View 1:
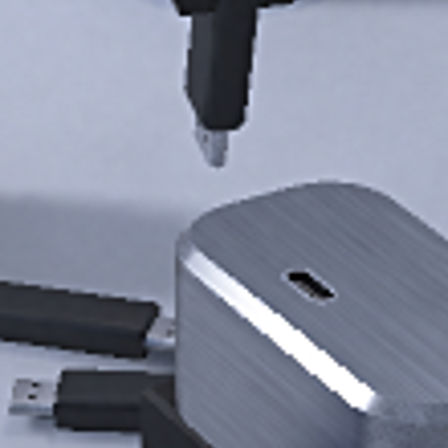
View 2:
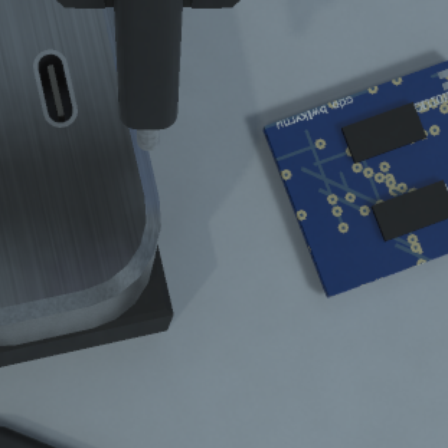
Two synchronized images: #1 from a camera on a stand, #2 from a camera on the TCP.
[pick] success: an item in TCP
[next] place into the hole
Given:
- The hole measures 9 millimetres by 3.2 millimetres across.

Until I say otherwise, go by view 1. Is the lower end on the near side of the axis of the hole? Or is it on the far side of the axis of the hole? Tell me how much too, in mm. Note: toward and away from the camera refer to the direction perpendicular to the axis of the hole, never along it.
far side, 4.9 mm
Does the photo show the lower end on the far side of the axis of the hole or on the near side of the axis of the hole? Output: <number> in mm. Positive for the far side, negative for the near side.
4.9
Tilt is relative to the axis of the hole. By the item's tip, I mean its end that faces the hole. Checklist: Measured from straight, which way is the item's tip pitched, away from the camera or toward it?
The tip is pitched 10.9° away from the camera.
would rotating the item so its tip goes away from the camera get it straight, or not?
no
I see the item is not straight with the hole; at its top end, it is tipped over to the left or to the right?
It is tipped to the right.
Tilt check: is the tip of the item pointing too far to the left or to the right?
left
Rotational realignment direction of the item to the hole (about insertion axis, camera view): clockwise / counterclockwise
counterclockwise
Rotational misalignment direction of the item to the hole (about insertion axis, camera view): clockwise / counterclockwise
clockwise
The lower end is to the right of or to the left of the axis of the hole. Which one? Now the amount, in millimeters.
left, 13.4 mm
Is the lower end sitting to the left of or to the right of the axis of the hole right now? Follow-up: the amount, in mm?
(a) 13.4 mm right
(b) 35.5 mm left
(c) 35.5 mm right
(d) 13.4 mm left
d
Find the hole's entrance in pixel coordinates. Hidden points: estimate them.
[309, 285]
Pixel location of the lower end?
[209, 150]
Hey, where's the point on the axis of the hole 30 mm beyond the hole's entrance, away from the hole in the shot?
[312, 83]
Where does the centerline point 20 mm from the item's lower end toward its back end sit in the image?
[223, 27]
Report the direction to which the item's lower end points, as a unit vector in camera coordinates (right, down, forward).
[-0.12, 0.76, 0.64]
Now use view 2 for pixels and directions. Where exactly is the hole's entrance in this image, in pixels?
[55, 88]
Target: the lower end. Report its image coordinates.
[148, 118]
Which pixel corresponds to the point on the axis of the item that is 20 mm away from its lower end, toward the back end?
[148, 17]
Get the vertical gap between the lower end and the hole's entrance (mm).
17.7 mm
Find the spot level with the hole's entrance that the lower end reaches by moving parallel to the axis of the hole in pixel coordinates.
[144, 158]
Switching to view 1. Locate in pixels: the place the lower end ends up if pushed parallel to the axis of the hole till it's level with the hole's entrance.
[209, 267]
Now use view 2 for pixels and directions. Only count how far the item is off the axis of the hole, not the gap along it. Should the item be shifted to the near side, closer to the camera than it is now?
No
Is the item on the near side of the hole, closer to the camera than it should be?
Yes
